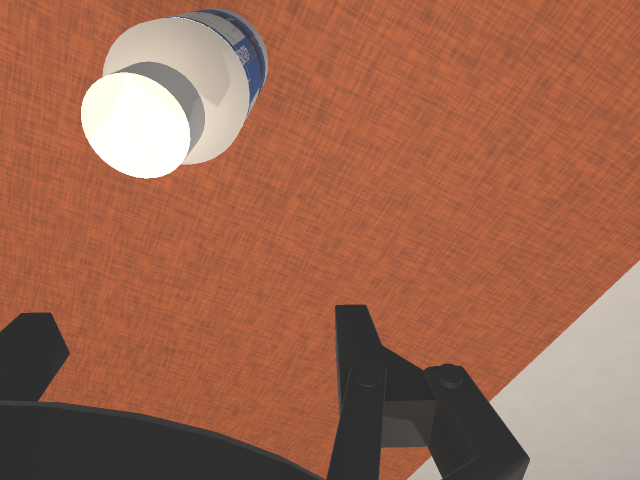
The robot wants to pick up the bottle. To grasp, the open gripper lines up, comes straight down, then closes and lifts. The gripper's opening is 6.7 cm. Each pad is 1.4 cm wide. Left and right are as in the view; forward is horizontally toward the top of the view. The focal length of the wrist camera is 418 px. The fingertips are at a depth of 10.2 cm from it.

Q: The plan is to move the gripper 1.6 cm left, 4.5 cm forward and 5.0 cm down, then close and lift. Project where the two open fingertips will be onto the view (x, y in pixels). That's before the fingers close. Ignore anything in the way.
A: (44, 97) and (274, 91)

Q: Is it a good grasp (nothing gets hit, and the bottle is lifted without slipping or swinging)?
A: Yes.

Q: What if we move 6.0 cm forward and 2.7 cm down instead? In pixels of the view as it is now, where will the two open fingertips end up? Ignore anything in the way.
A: (38, 53) and (335, 45)

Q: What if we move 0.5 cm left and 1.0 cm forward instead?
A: (25, 302) and (313, 295)

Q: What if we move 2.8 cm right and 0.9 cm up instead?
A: (166, 361) and (462, 353)
